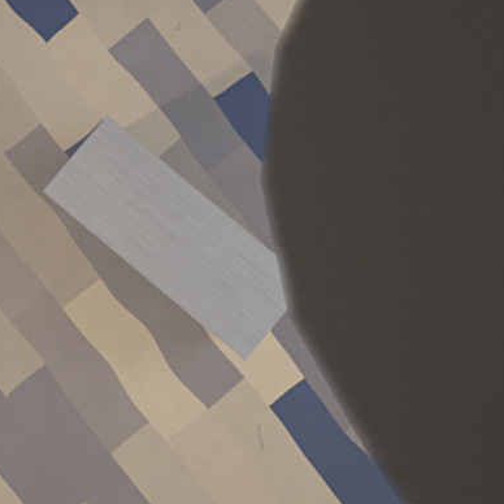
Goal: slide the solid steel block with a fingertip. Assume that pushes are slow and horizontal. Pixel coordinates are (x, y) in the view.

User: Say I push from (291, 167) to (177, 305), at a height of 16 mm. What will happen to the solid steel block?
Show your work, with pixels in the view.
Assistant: In the view, it goes mostly down.
The center of mass is at (177, 233).
The push's line passes right of the center of mass.
Pushing down, right of the center of mass, turns it clockwise.
Answer: It slides, and turns clockwise by about 50° (seen from above).
